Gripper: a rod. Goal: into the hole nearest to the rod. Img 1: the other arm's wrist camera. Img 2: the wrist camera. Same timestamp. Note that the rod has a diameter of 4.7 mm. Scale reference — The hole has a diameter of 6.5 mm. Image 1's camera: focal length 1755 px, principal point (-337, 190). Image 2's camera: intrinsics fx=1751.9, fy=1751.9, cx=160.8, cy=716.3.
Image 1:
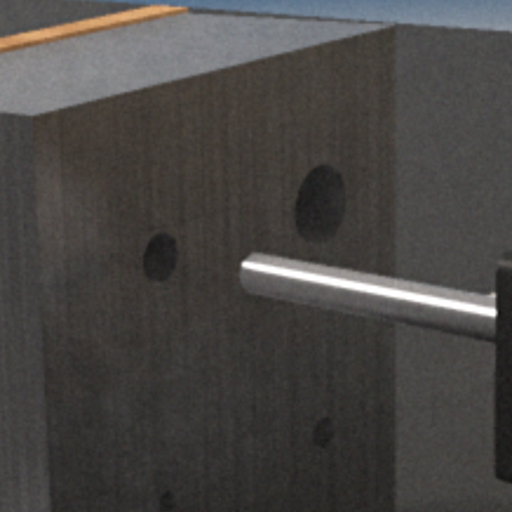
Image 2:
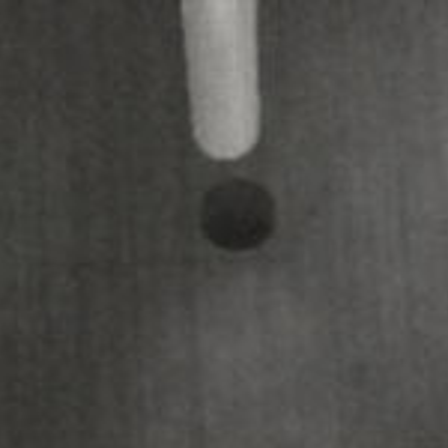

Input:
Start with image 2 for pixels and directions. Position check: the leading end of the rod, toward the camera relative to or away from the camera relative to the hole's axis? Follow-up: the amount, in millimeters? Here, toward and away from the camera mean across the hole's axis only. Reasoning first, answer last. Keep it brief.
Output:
Image 2: leading end at (226, 133), hole at (237, 214)
Image 1: leading end at (250, 272), hole at (160, 258)
Let g be the gap along the axis, d the offset away from image 2's camera, and s the offset to the right in image 2
s ≈ -0.5 mm
In image 2 it looks 5.8 mm out along the axis: 0.47 g + 0.88 d = 5.8
In image 1 it looks 10.2 mm out along the axis: 0.78 g + 0.21 d - 0.59 s = 10.2
Solving: g = 12.8 mm, d = -0.2 mm
So: Toward, 0.2 mm

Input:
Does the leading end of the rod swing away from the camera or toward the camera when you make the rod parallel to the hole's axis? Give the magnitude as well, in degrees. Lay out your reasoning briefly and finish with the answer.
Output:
If it were straight, the rod would be seen about 31° from end-on
It's seen about 31° from end-on
Its back end leans 31 - 31 = 0°
So: 0°
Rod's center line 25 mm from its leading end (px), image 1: (449, 311)
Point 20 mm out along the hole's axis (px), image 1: (301, 286)
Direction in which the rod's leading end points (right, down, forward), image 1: [-0.57, -0.13, 0.81]
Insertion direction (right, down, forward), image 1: [-0.57, -0.13, 0.81]
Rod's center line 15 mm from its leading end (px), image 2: (218, 9)
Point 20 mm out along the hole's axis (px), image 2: (230, 72)
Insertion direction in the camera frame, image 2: [0.06, 0.21, 0.98]
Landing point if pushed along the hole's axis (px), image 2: (231, 218)
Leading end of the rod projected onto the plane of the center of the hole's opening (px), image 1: (163, 255)
